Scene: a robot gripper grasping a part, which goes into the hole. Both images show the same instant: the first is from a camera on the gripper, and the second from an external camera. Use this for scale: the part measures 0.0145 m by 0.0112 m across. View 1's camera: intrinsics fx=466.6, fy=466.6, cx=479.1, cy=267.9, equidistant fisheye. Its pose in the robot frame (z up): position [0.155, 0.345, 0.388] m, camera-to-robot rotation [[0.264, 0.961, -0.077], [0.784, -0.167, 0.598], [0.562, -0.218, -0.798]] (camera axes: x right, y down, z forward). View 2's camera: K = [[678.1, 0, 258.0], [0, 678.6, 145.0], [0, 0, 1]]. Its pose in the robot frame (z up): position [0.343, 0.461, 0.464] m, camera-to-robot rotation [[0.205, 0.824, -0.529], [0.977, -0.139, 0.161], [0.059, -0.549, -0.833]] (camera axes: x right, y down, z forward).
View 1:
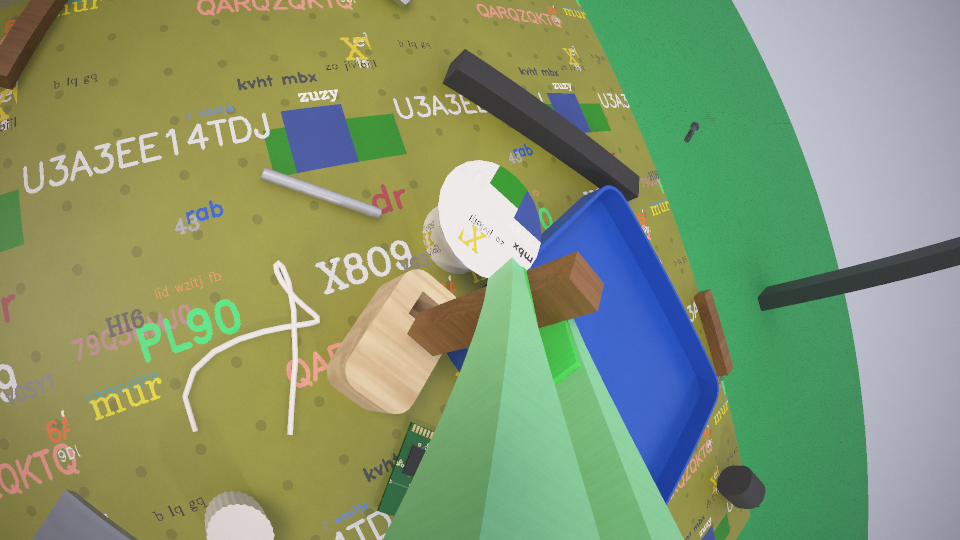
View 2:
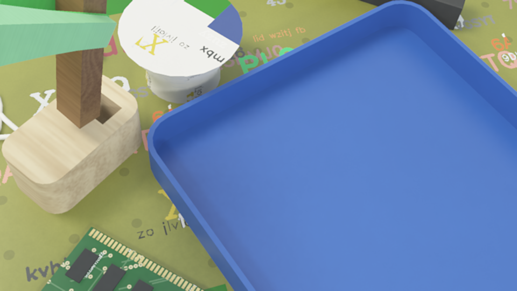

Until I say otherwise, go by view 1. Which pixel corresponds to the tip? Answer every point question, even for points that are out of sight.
x=425, y=334
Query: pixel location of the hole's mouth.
x=429, y=313
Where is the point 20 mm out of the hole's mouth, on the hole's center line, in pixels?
x=453, y=306
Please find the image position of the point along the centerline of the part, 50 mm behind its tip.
x=518, y=304
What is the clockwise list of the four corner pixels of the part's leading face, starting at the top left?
x=418, y=312, x=443, y=334, x=432, y=356, x=406, y=333
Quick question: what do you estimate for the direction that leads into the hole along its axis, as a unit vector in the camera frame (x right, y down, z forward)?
[-0.56, 0.22, 0.80]
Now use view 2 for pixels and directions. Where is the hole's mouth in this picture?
x=100, y=107
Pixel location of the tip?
x=78, y=112
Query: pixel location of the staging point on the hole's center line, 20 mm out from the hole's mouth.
x=93, y=79
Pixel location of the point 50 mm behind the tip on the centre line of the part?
x=80, y=26
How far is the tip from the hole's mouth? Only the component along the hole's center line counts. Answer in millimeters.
9 mm
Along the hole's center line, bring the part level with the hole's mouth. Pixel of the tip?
x=81, y=123
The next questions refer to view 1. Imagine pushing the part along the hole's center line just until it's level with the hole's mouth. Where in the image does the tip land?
x=416, y=336
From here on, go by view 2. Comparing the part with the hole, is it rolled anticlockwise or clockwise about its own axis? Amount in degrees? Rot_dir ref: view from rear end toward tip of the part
clockwise, 1°
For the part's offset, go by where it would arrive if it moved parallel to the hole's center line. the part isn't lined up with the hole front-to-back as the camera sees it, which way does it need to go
back, away from the camera
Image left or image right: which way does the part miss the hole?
Image left
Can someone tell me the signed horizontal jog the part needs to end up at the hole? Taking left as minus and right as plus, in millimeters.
+10 mm
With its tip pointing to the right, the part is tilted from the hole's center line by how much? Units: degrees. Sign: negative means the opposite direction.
-10
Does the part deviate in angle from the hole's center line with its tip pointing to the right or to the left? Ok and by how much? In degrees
left, 10°
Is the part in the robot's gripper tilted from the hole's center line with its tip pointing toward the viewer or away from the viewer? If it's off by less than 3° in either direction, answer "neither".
neither
